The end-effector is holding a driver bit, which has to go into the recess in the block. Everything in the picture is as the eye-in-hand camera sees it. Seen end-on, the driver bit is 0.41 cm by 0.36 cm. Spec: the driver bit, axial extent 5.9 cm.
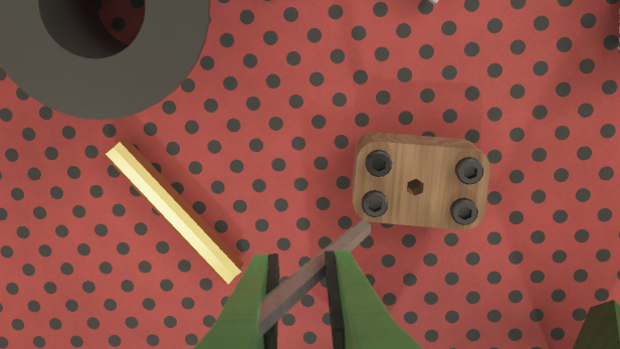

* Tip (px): [363, 227]
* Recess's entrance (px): [415, 187]
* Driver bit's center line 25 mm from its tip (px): [329, 257]
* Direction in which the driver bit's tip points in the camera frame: [0.39, 0.00, 0.92]
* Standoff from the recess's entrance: 11.3 mm
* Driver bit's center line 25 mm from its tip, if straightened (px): [372, 281]
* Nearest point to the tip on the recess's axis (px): [423, 204]
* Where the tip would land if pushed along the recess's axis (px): [360, 209]

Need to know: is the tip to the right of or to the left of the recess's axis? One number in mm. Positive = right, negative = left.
-15.1

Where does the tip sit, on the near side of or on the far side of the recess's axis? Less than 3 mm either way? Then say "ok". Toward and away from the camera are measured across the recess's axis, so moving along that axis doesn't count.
ok

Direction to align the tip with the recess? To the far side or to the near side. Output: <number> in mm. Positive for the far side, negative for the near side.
-1.8

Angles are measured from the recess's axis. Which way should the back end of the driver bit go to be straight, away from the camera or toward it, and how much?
Away from the camera, 15 degrees.

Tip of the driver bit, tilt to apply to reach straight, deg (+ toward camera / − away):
15°
